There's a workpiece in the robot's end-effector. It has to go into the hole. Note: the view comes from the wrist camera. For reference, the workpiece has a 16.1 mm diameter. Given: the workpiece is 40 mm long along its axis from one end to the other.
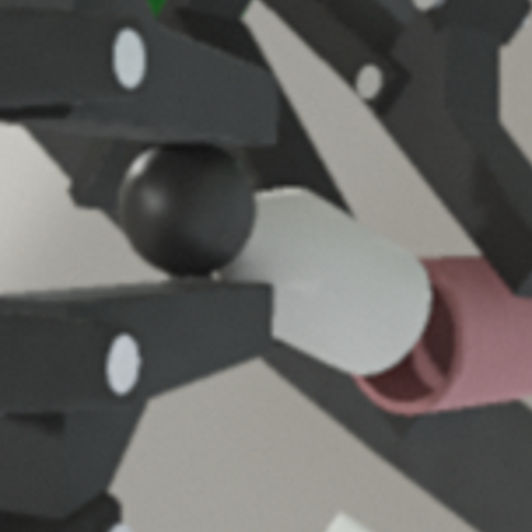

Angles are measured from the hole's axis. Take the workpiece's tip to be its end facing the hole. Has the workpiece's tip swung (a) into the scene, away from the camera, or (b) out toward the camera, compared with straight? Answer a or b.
a

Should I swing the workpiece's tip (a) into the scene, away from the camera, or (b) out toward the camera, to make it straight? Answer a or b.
b

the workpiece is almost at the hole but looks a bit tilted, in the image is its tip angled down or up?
its tip is angled down.

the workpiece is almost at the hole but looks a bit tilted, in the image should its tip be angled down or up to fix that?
its tip should be angled up.

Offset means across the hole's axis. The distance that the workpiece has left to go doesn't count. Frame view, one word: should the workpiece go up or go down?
down

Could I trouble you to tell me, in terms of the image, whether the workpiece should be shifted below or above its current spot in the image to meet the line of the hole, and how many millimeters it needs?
Below, 3.2 mm

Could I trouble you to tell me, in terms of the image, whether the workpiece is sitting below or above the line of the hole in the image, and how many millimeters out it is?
Above, 3.2 mm
